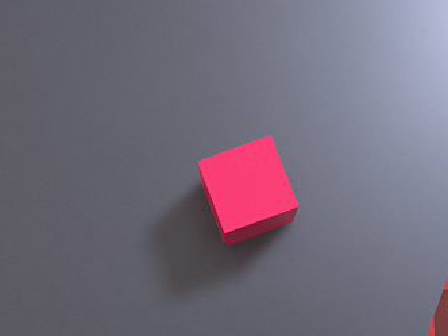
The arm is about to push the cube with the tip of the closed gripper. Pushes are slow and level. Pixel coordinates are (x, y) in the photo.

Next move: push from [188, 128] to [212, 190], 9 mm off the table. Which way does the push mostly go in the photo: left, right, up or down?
down

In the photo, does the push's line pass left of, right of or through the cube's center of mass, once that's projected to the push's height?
Left of it

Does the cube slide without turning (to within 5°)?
No
